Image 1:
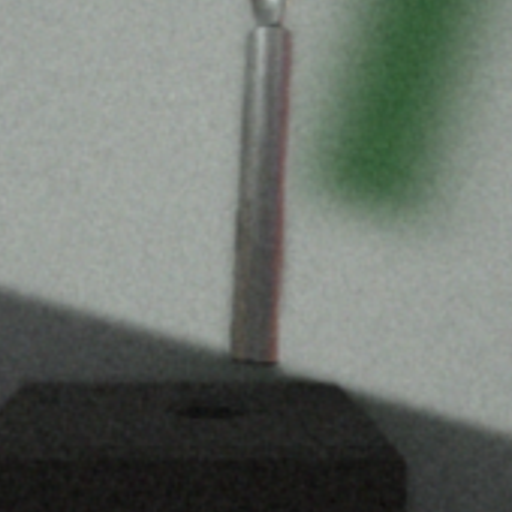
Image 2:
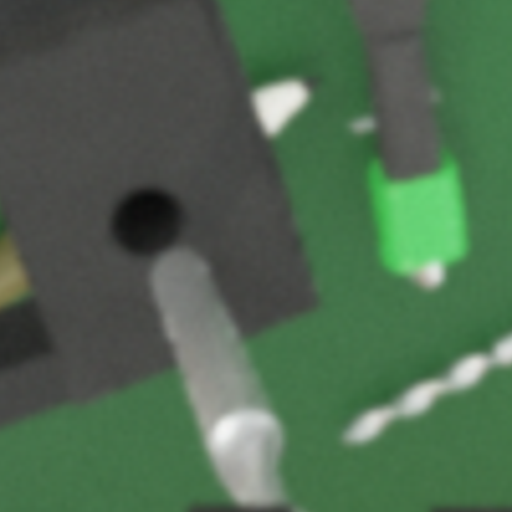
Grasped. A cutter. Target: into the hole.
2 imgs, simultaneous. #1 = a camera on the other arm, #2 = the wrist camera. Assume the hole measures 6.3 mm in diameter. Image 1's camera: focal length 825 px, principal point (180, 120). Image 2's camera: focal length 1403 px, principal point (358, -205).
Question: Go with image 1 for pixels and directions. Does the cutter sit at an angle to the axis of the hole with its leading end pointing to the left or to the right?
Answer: left
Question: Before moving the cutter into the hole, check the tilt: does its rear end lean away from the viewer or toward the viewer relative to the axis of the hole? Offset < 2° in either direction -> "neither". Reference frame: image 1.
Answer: away
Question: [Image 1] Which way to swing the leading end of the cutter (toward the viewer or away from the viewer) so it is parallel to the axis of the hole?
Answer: away
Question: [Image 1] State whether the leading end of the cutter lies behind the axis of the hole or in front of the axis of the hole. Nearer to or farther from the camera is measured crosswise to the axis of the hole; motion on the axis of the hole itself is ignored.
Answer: behind
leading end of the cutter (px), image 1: (255, 364)
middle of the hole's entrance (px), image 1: (209, 408)
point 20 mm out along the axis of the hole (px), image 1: (208, 176)
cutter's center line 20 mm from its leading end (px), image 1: (265, 143)
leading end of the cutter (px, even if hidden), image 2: (178, 273)
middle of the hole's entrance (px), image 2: (148, 224)
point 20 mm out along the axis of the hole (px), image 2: (146, 312)
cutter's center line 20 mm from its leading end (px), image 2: (218, 375)
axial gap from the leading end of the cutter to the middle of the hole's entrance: 3.4 mm
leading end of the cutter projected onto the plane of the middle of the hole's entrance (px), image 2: (177, 259)
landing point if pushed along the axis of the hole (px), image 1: (255, 404)
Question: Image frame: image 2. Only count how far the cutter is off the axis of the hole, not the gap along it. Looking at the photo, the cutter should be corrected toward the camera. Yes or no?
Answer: Yes
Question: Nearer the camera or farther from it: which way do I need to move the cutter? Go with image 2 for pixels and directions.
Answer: Nearer the camera.
